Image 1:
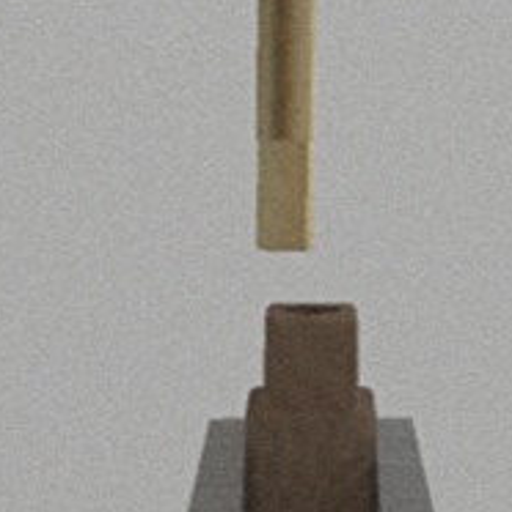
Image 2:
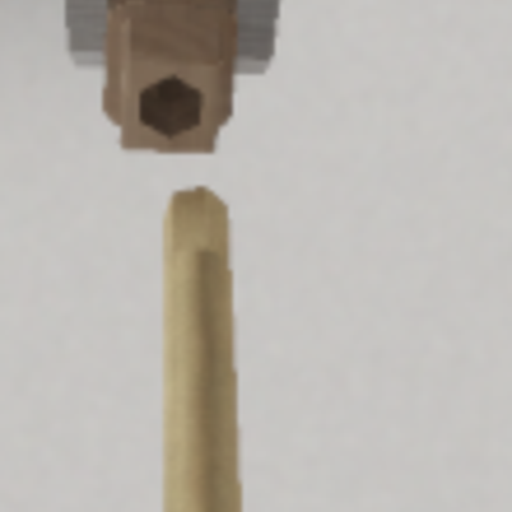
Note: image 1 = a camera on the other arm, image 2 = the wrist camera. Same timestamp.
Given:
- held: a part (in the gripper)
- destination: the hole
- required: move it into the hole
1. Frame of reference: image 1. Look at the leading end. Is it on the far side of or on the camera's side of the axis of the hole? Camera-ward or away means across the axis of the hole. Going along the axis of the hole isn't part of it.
far side
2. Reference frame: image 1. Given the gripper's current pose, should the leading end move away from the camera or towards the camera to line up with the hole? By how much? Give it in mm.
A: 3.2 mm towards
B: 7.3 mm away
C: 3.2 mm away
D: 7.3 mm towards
D
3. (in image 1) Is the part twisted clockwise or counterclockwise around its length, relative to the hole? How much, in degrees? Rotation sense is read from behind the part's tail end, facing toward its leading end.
13 degrees clockwise
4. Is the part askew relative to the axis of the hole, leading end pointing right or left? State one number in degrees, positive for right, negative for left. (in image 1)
0
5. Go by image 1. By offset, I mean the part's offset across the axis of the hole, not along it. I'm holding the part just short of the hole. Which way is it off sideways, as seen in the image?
Left.
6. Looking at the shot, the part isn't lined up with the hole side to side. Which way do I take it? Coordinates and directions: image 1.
Right
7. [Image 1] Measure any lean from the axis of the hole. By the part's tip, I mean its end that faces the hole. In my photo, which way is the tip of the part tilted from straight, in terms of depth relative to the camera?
Toward the camera
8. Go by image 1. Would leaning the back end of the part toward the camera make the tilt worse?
No
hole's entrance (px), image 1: [311, 309]
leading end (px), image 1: [285, 250]
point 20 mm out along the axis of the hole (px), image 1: [312, 80]
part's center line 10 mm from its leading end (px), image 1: [285, 140]
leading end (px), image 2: [195, 210]
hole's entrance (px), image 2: [170, 107]
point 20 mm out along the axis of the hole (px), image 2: [172, 222]
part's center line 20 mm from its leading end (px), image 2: [198, 349]
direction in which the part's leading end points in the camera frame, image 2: [-0.04, -0.55, 0.84]
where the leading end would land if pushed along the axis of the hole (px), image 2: [195, 187]
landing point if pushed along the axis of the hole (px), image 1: [285, 297]
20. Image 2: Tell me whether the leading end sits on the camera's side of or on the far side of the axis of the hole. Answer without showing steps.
far side
